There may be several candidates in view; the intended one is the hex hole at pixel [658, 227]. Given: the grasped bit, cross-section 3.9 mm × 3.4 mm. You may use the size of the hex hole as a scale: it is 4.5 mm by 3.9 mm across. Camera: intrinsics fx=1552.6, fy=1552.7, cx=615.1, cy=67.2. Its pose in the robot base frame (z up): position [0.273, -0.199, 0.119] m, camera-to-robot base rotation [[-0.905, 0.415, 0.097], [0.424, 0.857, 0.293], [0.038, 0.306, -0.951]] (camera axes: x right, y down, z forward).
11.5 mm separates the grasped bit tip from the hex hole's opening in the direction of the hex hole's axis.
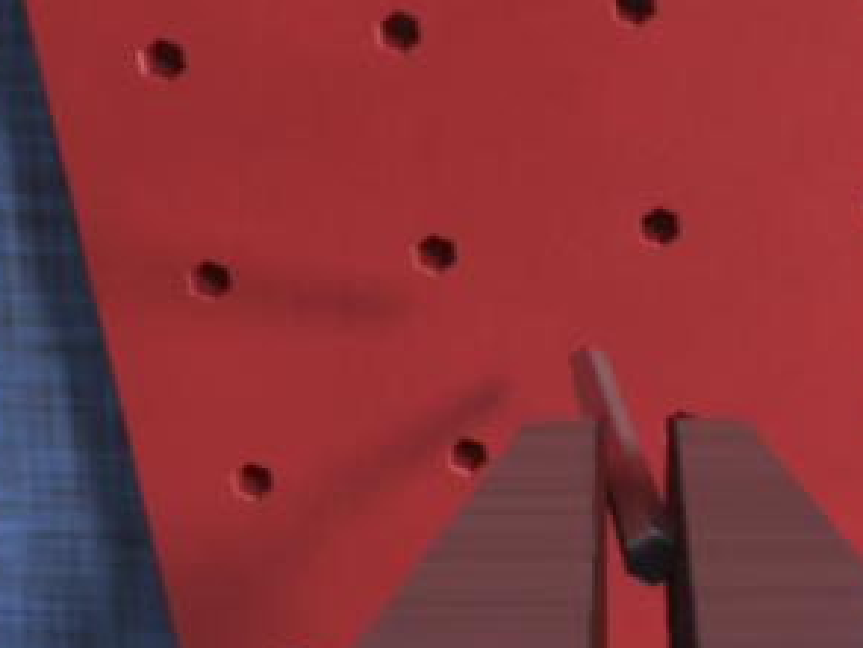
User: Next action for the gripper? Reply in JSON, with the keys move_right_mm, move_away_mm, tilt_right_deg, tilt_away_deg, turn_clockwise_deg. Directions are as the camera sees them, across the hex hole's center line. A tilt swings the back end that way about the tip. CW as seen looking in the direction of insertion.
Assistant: {"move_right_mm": 8.8, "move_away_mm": -9.0, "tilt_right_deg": -5, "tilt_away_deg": 16, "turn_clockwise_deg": -7}
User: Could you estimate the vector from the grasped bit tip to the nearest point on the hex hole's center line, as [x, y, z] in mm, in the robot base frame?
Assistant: [-11.4, -5.4, 0.0]
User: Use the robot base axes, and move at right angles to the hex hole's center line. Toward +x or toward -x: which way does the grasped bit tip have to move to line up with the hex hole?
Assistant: -x
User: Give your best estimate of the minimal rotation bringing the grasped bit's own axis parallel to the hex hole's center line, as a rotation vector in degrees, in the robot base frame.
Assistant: [-13, 10, 0]
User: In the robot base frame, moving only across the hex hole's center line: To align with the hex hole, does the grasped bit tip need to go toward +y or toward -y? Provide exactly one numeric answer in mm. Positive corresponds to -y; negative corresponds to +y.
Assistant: 5.4
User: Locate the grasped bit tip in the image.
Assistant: (587, 362)
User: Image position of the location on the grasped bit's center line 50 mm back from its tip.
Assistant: (640, 521)
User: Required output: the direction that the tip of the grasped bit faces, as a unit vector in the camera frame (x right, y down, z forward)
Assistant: [-0.09, -0.03, 1.00]
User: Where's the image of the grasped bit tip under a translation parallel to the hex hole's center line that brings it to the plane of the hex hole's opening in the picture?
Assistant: (584, 311)
